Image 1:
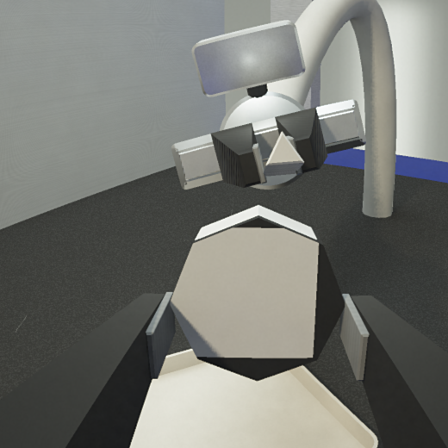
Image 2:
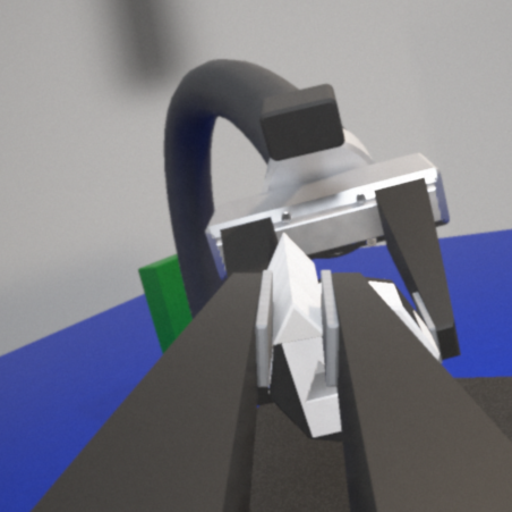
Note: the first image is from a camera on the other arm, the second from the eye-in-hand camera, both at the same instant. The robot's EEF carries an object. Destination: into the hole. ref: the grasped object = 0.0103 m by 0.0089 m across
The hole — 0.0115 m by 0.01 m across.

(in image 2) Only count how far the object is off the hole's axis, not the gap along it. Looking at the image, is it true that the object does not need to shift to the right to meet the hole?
No
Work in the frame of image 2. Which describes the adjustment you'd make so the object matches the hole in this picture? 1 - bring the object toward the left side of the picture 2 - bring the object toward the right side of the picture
2
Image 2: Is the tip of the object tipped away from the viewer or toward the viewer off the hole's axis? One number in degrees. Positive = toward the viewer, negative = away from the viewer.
12
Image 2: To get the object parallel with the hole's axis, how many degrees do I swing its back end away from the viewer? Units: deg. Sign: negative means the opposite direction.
-12
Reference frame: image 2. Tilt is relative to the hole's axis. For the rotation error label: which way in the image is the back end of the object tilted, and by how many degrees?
Right, 4°
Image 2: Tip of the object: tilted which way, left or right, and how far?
4° to the left
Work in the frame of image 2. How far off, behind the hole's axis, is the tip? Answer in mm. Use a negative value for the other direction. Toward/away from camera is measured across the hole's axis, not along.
-34.1
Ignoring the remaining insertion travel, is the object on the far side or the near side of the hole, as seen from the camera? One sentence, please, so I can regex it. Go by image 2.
It is on the near side.
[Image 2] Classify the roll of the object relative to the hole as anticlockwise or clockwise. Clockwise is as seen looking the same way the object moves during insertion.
Clockwise
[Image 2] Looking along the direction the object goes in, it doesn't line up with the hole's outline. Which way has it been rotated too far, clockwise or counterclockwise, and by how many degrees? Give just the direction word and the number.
clockwise 6
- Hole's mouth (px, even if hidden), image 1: (282, 282)
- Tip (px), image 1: (284, 152)
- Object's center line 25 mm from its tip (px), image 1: (277, 165)
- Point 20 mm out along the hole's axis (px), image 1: (279, 261)
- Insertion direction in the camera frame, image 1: [0.03, 0.23, -0.97]
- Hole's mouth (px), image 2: (326, 385)
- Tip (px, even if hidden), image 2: (287, 255)
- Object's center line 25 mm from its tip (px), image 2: (298, 327)
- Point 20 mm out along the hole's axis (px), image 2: (330, 434)
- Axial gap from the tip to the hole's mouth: 2.1 mm
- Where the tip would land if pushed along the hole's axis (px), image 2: (288, 251)
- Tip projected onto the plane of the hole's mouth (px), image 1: (284, 153)
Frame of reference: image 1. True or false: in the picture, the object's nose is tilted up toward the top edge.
True
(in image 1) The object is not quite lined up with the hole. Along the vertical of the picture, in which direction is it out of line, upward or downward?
Upward
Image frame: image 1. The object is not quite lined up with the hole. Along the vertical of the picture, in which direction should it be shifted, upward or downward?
Downward
